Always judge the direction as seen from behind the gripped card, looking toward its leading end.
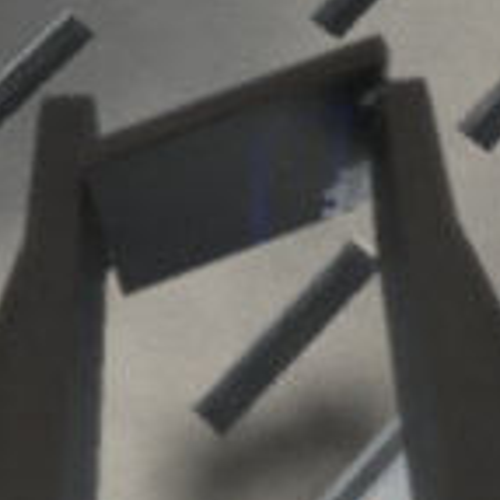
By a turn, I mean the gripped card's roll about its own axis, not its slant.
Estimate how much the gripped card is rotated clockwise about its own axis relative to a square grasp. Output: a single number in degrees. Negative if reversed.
-19

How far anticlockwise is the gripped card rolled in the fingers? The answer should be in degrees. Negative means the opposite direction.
+19
